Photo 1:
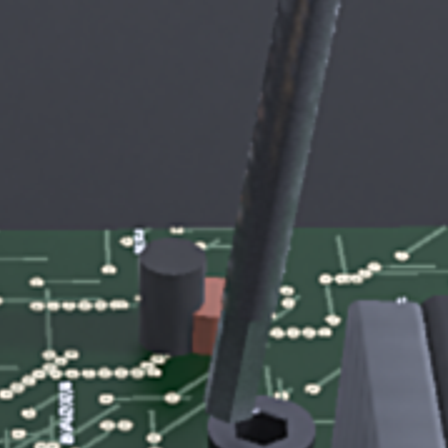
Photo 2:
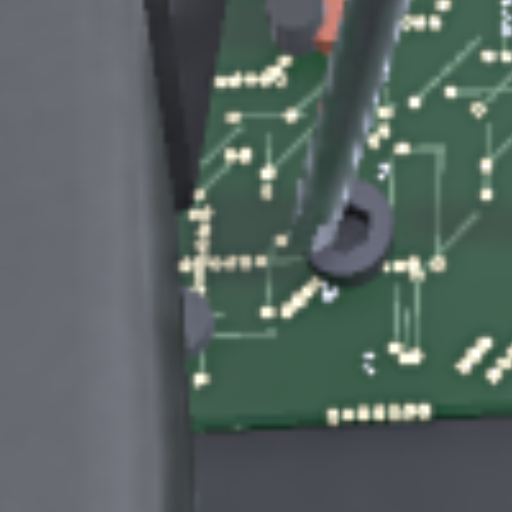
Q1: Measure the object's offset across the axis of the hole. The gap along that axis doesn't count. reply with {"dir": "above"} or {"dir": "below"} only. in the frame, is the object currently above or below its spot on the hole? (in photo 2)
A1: {"dir": "below"}
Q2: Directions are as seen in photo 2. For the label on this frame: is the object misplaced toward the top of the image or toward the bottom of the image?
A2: Bottom
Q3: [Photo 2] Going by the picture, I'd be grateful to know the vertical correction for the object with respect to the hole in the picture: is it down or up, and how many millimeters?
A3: Up, 1.1 mm
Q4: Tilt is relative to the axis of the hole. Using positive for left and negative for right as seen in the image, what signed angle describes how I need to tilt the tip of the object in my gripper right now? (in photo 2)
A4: -8°
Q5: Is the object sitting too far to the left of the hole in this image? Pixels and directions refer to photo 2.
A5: Yes
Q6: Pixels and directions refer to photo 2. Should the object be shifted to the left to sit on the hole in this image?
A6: No
